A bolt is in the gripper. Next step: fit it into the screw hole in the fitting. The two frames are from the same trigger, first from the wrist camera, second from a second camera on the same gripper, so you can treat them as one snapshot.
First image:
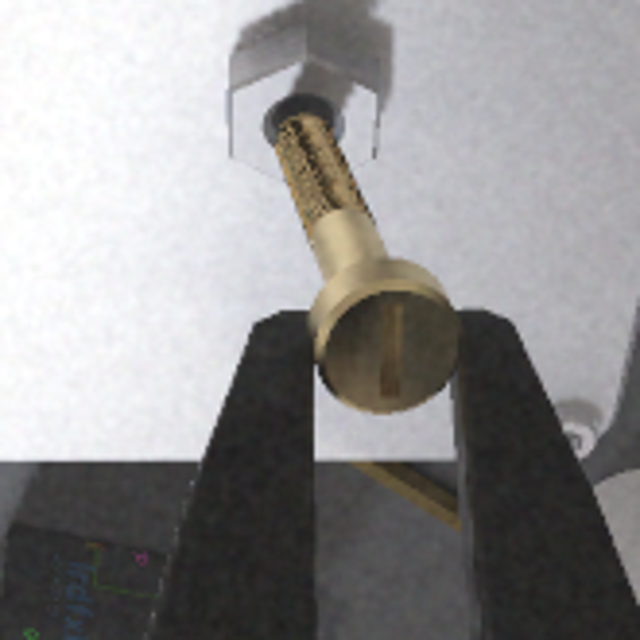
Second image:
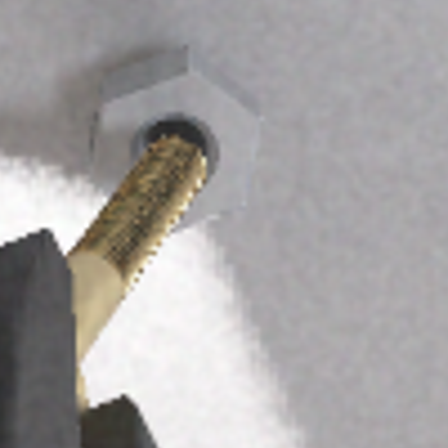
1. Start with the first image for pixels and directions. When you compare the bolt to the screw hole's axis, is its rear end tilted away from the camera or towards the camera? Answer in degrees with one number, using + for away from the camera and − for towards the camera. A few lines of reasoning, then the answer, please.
Leading end at (303, 141)
30 mm back along its center line: (370, 301)
If it were straight, that would be at (315, 414)
The difference has a component of 93.7 px towards the camera
At about 10.47 px/mm, that's 93.7 / 10.47 = 8.9 mm
Its rear end leans asin(8.9 / 30) = 17° that way, so its leading end points away from the camera
Answer: -17
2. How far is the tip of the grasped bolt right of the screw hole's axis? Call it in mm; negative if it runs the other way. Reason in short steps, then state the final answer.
Leading end at (303, 141), screw hole at (304, 126)
Gap along the axis ≈ 1.9 mm
Pushed straight in, it lands at (303, 126)
Its miss has a component of 0.9 px left
Scale that way ≈ 12.29 px/mm
Offset = 0.9 / 12.29 = 0.1 mm
Answer: -0.1
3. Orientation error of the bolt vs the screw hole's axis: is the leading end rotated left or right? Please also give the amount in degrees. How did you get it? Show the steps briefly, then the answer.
Leading end at (303, 141)
30 mm back along its center line: (370, 301)
If it were straight, that would be at (315, 414)
The difference has a component of 58.2 px right
At about 14.9 px/mm, that's 58.2 / 14.9 = 3.9 mm
Its rear end leans asin(3.9 / 30) = 7° that way, so its leading end points left
Answer: Left, 7°
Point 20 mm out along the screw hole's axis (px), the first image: (311, 294)
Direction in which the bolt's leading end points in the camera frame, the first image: [-0.18, -0.42, 0.89]
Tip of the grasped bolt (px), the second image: (176, 165)
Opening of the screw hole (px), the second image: (174, 154)
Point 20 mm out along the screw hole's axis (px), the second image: (185, 278)
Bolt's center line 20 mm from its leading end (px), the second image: (88, 286)
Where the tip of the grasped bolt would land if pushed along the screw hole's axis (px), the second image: (175, 155)
